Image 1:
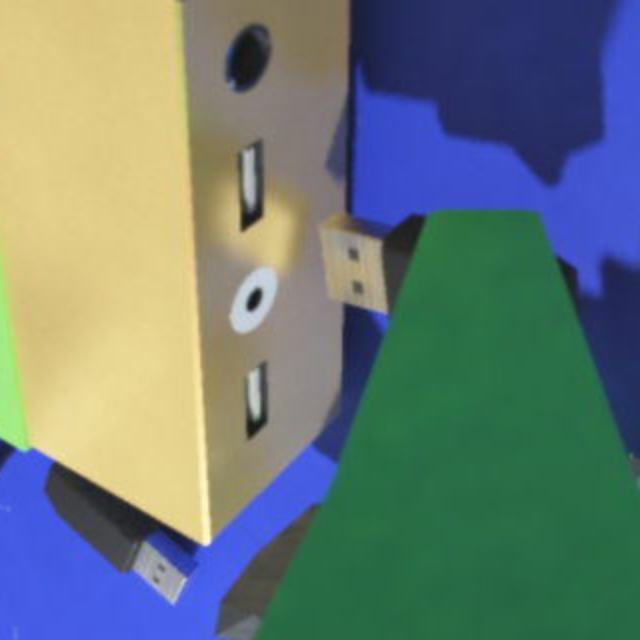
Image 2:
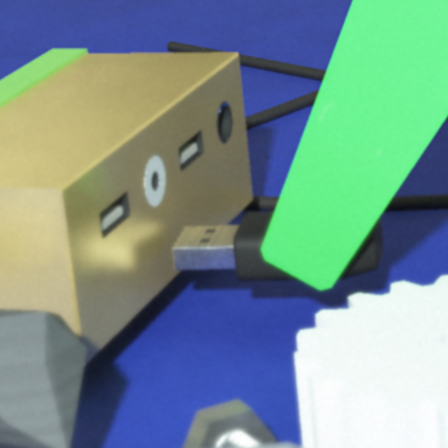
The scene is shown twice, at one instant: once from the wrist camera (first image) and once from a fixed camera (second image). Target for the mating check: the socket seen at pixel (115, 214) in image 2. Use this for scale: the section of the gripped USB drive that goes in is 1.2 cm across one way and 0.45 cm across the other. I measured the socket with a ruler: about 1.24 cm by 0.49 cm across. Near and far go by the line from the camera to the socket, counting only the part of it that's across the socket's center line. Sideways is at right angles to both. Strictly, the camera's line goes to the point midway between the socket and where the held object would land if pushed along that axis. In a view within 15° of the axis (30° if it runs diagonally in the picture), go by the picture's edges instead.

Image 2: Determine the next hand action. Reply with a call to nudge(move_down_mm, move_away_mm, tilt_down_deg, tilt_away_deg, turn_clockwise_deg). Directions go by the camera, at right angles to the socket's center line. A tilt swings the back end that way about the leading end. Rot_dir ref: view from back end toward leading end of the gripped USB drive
nudge(-5.6, -22.8, 4, -9, -1)
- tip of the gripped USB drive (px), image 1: (332, 254)
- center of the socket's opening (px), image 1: (256, 401)
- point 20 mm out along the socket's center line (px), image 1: (372, 459)
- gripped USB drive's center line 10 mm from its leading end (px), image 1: (390, 269)
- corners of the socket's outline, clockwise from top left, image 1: (244, 377), (267, 358), (268, 422), (246, 442)
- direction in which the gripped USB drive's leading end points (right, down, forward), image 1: [-0.86, -0.16, 0.49]
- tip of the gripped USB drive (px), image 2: (179, 248)
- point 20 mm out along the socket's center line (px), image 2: (219, 218)
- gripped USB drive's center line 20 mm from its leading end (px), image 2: (284, 245)
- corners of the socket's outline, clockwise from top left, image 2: (99, 213), (127, 190), (130, 215), (102, 239)
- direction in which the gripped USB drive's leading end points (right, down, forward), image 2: [-0.95, 0.04, 0.30]
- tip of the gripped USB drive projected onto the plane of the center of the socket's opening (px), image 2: (164, 247)
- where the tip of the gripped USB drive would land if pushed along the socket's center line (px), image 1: (314, 247)
